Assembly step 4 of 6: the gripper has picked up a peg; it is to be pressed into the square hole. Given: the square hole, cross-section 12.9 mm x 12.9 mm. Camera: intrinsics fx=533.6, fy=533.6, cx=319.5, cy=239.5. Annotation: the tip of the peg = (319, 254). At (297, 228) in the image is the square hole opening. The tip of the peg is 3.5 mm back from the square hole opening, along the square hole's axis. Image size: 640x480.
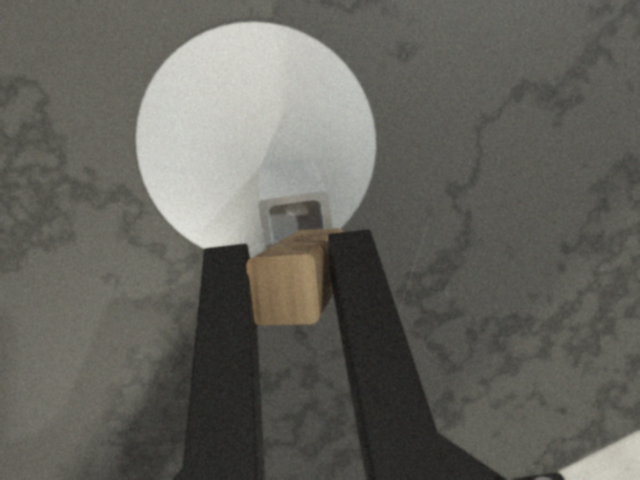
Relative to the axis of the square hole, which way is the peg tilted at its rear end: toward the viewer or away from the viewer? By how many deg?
13° toward

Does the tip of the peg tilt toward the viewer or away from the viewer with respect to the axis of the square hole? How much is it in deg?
13° away

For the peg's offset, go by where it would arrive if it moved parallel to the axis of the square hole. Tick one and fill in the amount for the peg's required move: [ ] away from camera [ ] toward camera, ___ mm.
Toward camera, 6.5 mm

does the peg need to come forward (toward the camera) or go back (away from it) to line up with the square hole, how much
forward, 6.5 mm

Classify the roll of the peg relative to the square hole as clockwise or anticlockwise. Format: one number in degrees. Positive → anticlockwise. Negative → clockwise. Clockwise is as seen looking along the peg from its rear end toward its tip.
-2

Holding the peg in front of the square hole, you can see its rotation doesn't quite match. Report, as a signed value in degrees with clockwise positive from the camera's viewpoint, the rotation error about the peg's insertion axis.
+2 degrees

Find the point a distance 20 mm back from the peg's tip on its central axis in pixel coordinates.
(302, 270)

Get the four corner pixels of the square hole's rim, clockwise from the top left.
(267, 207), (320, 199), (326, 249), (275, 257)

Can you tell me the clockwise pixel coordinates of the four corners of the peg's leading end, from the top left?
(293, 230), (343, 227), (346, 278), (297, 280)

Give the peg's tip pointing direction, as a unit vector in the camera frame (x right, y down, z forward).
[0.18, -0.14, 0.97]

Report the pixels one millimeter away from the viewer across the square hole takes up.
3.9

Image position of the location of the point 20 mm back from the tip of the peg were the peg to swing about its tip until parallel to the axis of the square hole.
(329, 286)

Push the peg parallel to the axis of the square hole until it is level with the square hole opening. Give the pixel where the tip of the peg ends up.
(318, 249)
